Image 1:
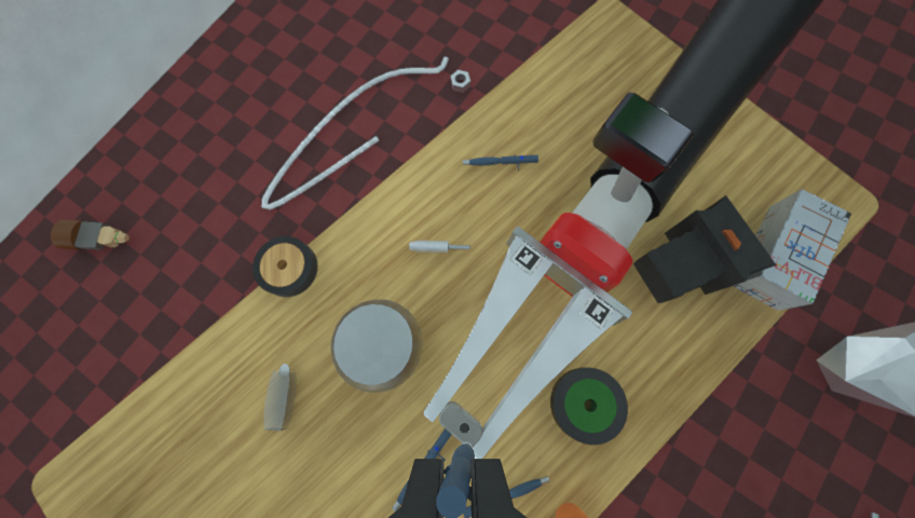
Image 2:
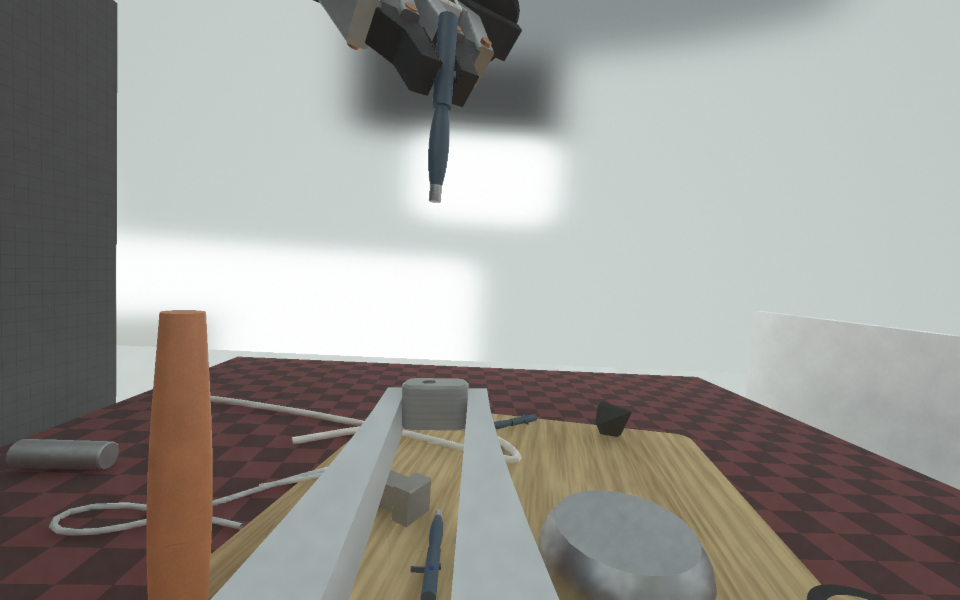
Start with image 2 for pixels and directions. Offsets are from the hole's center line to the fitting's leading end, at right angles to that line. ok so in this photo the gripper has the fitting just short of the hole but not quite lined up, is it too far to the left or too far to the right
too far to the right

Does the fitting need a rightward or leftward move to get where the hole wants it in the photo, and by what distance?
Leftward, 1.8 mm

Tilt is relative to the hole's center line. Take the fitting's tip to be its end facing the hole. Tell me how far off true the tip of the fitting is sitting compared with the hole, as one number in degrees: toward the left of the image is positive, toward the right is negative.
4°

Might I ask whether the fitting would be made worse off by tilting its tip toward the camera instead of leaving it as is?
Yes

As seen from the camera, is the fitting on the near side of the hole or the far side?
near

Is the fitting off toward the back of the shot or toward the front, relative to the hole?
Toward the front

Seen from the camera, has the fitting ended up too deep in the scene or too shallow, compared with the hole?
Too shallow
